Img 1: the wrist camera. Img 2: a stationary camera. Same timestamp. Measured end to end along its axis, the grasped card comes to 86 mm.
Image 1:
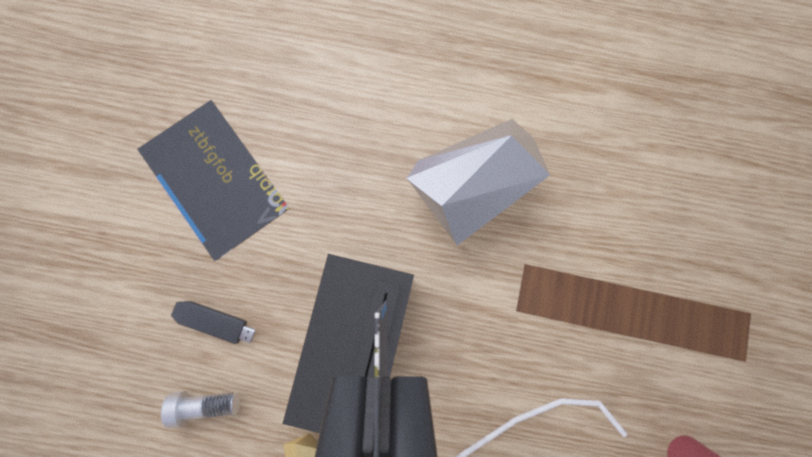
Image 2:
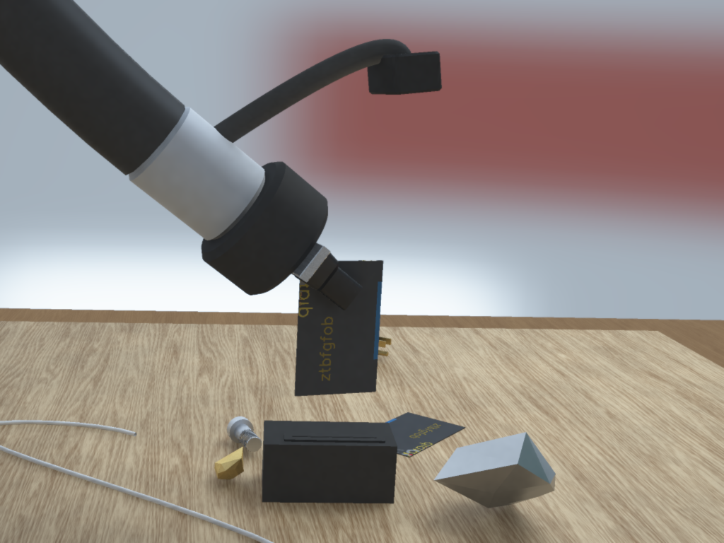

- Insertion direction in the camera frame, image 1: [-0.02, 0.13, 0.99]
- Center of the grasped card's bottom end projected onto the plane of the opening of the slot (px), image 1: [387, 354]
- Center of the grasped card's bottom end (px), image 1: [386, 365]
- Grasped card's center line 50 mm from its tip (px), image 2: [339, 317]
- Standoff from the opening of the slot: 31.4 mm
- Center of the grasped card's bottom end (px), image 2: [335, 394]
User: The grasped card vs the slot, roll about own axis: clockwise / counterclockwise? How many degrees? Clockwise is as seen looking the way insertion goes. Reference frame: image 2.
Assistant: Counterclockwise, 13.7°
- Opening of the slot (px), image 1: [373, 347]
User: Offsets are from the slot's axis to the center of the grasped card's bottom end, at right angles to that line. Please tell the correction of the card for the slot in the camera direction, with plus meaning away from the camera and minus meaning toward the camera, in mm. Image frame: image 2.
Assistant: +7.9 mm
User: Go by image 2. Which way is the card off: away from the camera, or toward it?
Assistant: toward
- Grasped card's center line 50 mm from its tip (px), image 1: [382, 395]
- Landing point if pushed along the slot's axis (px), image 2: [333, 441]
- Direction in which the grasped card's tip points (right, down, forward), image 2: [-0.05, 0.98, 0.18]
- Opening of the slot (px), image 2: [334, 436]
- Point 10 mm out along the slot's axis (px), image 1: [372, 350]
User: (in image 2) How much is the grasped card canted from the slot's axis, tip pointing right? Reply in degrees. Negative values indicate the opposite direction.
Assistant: 0.0
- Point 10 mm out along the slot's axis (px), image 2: [335, 422]
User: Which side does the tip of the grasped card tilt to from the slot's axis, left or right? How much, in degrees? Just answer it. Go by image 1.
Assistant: 0.0°
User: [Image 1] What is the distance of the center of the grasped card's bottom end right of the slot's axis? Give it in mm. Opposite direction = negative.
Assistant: 7.3
